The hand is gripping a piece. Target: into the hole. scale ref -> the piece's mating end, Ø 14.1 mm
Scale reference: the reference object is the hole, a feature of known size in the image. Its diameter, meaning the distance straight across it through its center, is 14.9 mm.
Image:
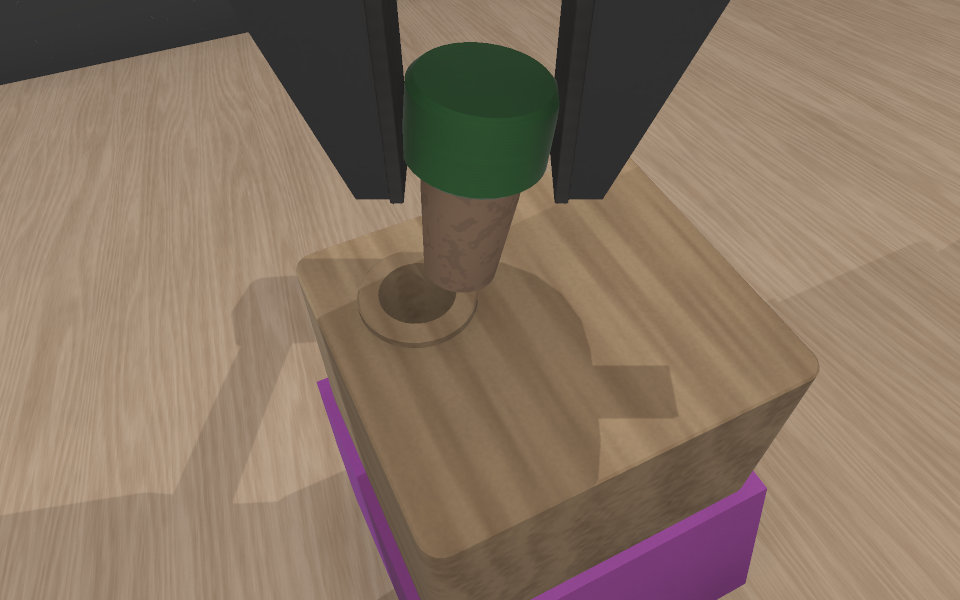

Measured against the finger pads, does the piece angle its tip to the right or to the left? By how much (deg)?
6° left
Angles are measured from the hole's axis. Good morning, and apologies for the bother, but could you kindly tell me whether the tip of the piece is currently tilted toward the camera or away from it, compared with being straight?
Toward
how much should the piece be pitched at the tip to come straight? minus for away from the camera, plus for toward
-4°
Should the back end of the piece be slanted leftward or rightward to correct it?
It should be slanted leftward.
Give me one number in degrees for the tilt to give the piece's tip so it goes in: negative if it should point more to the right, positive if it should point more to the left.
-7°
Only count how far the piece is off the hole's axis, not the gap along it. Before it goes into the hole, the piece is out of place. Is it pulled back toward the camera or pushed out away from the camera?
Pulled back
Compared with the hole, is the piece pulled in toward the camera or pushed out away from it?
Pulled in
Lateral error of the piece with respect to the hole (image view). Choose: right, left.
Right
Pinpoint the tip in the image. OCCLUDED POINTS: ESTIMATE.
(460, 266)
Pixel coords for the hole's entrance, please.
(417, 292)
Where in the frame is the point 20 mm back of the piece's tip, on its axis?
(473, 161)
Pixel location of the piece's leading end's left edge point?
(424, 266)
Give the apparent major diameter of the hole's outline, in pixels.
78
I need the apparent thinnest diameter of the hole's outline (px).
60
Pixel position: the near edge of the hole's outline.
(418, 323)
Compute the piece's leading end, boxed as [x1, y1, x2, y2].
[424, 242, 495, 292]
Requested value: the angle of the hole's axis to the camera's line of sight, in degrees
39
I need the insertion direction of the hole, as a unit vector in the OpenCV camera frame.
[0.00, 0.62, 0.79]
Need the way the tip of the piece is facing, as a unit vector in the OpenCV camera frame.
[-0.11, 0.68, 0.73]
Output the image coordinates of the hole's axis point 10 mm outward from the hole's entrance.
(413, 257)
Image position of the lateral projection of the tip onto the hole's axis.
(408, 208)
